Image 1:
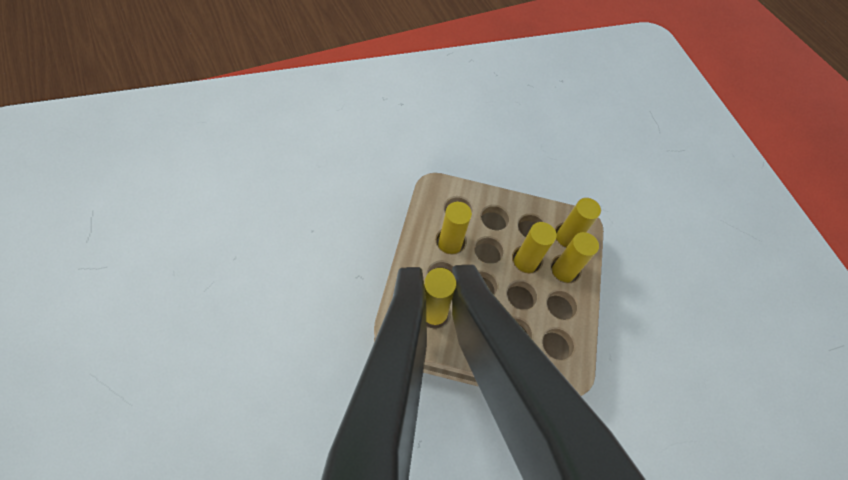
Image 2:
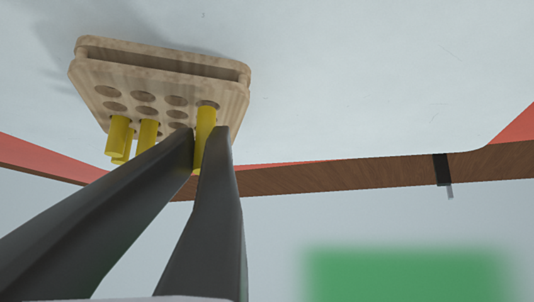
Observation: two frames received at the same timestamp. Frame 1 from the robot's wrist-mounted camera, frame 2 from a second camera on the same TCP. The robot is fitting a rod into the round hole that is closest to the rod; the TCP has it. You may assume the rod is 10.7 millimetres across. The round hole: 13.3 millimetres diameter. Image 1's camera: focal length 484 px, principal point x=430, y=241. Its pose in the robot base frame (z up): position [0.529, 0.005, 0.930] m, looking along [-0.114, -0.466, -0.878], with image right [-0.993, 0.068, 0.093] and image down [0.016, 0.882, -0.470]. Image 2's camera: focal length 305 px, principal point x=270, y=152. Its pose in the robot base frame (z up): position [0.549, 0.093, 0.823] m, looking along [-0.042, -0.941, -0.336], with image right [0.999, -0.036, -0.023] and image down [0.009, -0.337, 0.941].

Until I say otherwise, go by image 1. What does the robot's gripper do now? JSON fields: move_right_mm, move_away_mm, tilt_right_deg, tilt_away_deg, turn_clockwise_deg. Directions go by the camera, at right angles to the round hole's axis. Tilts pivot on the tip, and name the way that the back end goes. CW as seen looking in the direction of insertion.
{"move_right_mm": -0.3, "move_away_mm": 0.9, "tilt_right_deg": 2, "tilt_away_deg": 6, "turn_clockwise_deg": 0}
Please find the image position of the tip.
x=435, y=311
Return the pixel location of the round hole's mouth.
x=434, y=312
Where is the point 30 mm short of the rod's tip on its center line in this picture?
x=438, y=289
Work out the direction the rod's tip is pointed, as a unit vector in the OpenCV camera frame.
[-0.04, 0.39, 0.92]
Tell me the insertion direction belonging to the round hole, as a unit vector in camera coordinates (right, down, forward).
[-0.09, 0.47, 0.88]
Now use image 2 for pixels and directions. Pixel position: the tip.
x=206, y=110
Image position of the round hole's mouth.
x=207, y=106
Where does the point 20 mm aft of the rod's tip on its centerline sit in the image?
x=205, y=141
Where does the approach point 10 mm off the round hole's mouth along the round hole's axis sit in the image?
x=206, y=121
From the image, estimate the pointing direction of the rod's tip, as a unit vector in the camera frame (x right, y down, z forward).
[-0.04, -0.91, 0.41]
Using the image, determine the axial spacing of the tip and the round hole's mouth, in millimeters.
3.4 mm
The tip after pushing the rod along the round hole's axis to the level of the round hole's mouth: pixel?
x=207, y=105
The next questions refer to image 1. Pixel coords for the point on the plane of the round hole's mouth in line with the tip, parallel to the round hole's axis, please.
x=434, y=314
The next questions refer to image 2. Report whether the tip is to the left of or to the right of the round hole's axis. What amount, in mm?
Left, 0.2 mm
